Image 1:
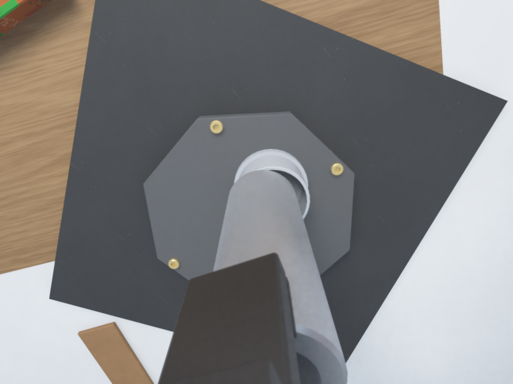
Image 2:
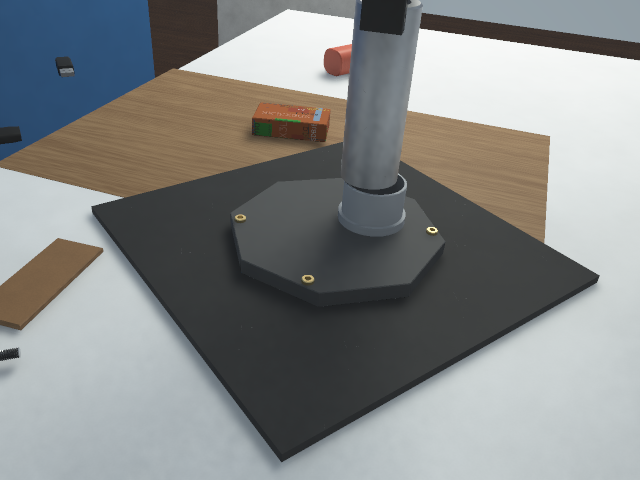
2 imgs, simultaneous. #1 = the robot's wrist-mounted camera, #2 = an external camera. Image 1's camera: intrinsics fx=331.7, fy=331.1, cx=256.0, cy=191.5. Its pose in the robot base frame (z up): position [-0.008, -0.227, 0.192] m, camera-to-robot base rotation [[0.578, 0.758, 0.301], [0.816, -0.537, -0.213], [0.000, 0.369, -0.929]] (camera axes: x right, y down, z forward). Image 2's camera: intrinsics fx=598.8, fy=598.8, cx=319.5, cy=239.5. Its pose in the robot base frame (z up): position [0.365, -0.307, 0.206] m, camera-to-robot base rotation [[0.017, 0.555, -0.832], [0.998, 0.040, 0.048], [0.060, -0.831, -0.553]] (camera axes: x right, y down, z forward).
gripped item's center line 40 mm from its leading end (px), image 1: (264, 244)
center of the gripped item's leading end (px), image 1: (262, 202)
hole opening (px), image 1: (272, 202)
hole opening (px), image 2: (375, 180)
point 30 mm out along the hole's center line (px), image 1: (275, 231)
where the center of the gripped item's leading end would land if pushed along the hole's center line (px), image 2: (368, 177)
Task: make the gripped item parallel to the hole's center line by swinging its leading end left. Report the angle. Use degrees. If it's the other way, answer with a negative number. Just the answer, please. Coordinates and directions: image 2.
0.0
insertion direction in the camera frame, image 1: [0.00, -0.37, 0.93]
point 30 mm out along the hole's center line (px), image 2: (381, 133)
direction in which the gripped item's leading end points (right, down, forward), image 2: [-0.06, 0.83, 0.55]
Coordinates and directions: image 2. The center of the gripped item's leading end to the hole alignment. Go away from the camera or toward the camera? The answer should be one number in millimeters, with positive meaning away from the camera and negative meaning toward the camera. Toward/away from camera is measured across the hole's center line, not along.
-2.8
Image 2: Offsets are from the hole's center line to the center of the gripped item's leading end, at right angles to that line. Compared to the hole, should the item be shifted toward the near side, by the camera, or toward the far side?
Toward the near side, 2.8 mm.
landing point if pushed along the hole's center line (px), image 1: (262, 201)
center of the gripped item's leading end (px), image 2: (368, 175)
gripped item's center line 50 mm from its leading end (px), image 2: (378, 94)
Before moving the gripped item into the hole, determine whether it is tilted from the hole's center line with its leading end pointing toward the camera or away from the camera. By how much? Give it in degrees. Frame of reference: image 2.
0.0 deg
